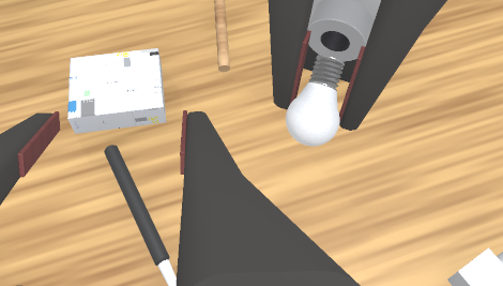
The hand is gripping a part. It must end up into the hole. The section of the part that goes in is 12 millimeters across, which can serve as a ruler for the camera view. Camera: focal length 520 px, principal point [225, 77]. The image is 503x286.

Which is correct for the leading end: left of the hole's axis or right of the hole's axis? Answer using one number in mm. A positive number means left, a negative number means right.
-0.8

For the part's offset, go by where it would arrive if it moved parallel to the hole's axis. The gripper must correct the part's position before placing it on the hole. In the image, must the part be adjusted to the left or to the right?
To the left

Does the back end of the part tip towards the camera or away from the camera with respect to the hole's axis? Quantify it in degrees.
Away, 24 degrees

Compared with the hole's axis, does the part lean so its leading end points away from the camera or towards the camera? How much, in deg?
Towards, 24 degrees
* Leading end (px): [330, 59]
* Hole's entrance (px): [334, 41]
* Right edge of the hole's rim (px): [349, 46]
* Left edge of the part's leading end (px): [316, 55]
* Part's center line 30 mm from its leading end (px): [309, 130]
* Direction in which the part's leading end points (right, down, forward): [0.32, -0.94, 0.15]
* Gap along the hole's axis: 11.0 mm
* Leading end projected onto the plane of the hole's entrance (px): [337, 40]
